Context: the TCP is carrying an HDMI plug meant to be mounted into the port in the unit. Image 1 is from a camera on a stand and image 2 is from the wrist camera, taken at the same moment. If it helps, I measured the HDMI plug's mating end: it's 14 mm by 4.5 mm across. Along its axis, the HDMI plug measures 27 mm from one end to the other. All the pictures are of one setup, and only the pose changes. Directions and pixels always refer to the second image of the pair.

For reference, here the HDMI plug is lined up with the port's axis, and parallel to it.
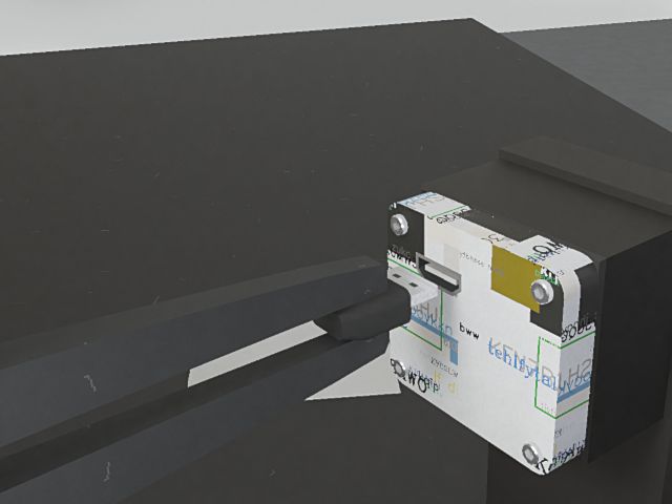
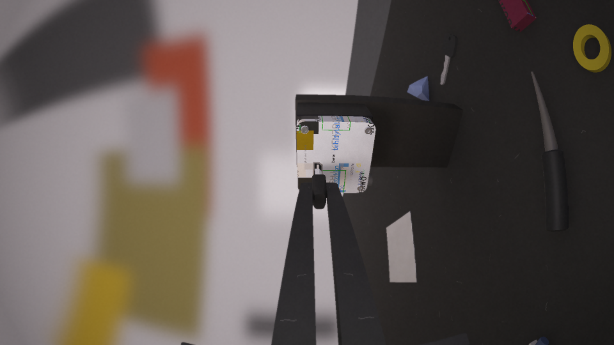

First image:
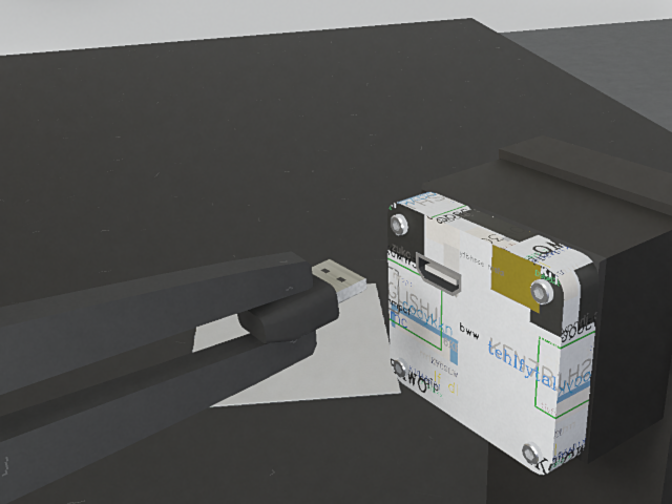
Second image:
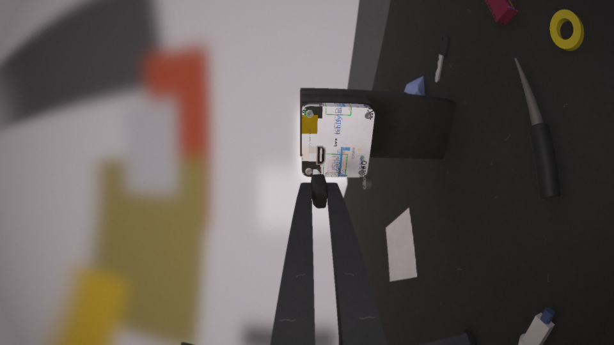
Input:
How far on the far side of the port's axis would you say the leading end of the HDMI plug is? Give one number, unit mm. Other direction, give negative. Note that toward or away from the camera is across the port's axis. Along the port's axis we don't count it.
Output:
+6
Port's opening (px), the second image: (321, 155)
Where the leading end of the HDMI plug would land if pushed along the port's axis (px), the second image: (315, 163)
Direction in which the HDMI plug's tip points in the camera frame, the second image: [-0.09, -0.49, 0.86]

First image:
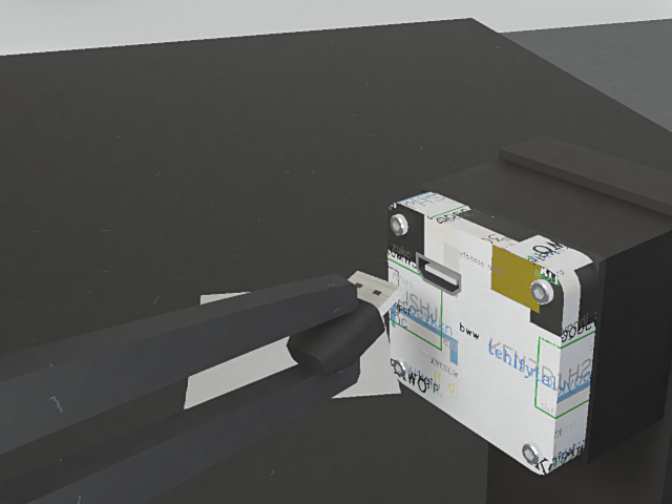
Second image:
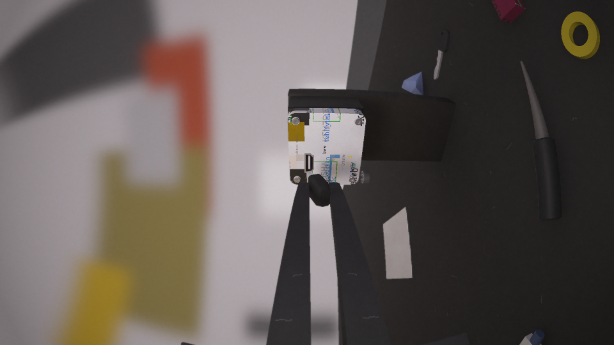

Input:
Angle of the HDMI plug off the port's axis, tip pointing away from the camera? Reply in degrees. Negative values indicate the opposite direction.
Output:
+9

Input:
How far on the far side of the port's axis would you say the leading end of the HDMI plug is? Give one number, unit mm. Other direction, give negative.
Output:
+6
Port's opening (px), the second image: (309, 163)
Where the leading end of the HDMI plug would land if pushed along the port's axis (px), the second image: (309, 170)
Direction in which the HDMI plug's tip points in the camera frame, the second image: [-0.34, -0.38, 0.86]

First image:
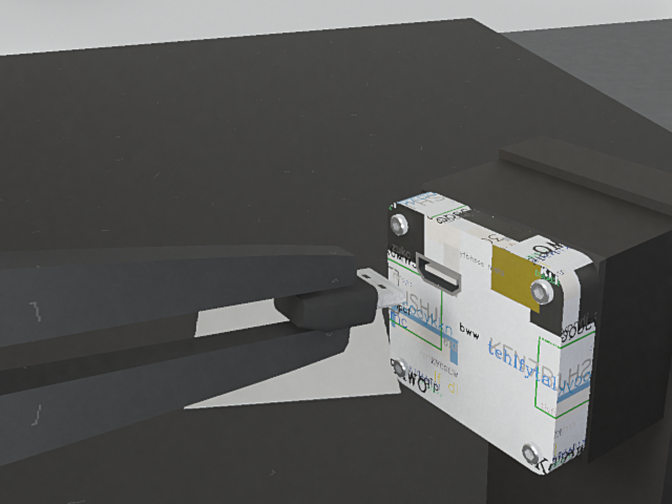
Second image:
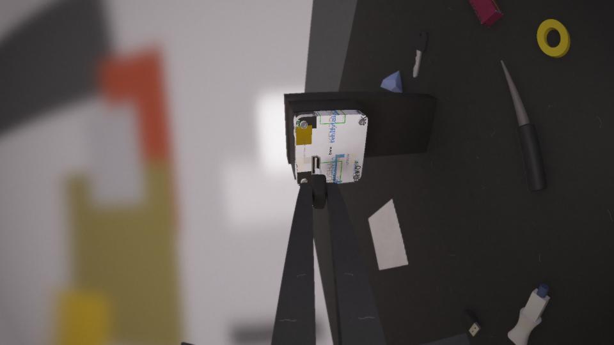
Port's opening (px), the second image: (315, 164)
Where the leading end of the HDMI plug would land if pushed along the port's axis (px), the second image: (313, 165)
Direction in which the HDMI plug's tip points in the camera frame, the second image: [0.00, -0.55, 0.84]

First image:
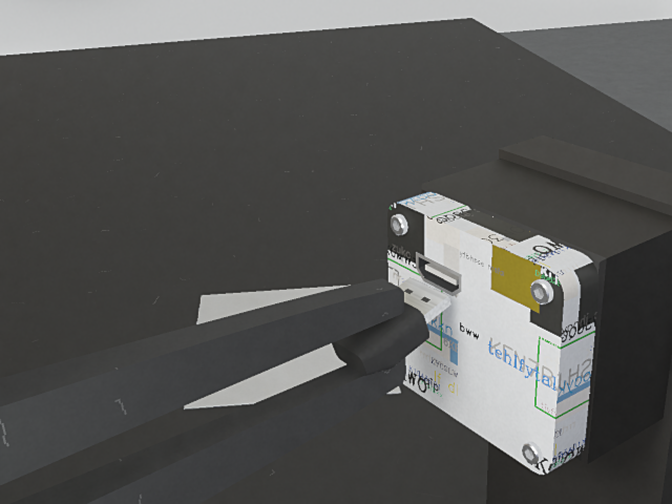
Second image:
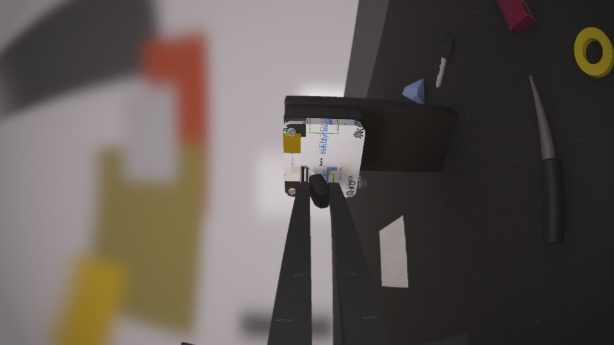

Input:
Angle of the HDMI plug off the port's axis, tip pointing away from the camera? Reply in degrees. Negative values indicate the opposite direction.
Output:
+1

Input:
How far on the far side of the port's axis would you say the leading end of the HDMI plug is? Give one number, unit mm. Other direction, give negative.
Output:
0
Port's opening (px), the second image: (305, 175)
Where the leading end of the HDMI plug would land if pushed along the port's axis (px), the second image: (311, 176)
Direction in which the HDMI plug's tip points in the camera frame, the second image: [-0.29, -0.51, 0.81]

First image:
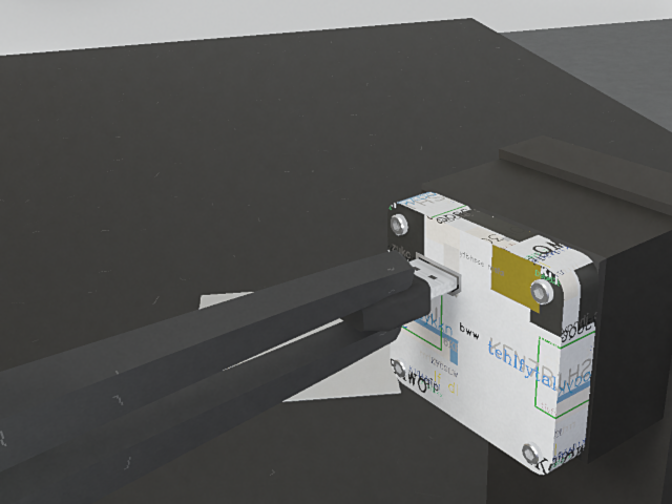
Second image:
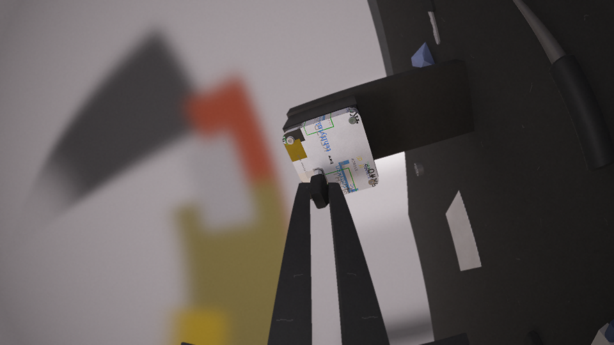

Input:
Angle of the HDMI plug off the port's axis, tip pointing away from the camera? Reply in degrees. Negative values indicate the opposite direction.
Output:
0

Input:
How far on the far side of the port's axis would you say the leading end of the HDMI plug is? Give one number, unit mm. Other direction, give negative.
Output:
0
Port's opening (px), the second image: (321, 177)
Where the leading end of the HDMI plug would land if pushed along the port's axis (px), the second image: (321, 177)
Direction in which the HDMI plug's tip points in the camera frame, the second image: [0.10, -0.51, 0.85]
